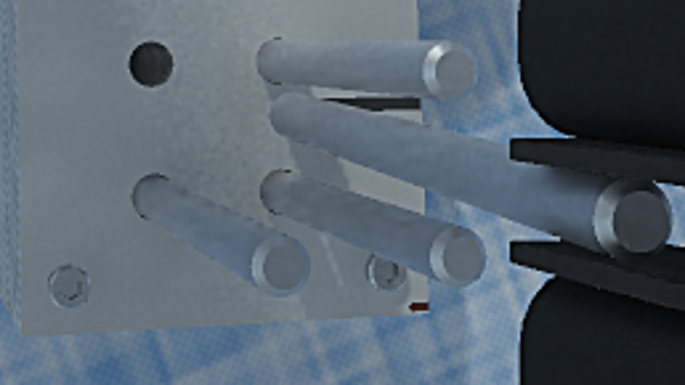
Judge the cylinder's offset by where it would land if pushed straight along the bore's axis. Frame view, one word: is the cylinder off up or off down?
down
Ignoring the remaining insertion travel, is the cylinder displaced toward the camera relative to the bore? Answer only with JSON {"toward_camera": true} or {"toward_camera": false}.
{"toward_camera": false}
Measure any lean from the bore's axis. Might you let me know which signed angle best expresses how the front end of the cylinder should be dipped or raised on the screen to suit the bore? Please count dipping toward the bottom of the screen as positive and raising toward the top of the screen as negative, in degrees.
+2°
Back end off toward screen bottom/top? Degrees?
Toward screen bottom, 2°
